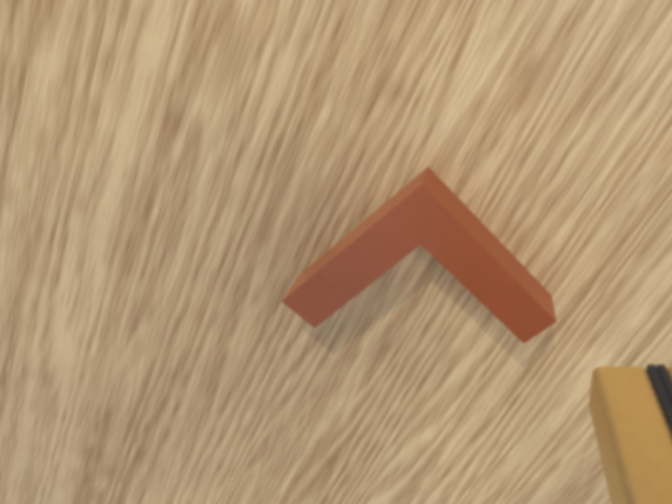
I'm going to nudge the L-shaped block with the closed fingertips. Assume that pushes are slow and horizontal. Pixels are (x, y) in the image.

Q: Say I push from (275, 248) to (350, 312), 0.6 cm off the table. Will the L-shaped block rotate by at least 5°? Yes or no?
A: Yes
